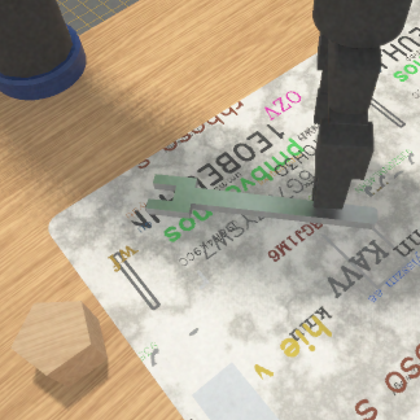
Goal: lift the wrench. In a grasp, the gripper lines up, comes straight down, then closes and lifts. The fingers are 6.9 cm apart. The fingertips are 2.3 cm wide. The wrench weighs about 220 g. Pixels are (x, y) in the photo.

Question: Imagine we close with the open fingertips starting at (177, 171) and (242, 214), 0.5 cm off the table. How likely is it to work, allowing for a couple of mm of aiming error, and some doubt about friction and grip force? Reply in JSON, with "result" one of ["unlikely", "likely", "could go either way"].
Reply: {"result": "unlikely"}
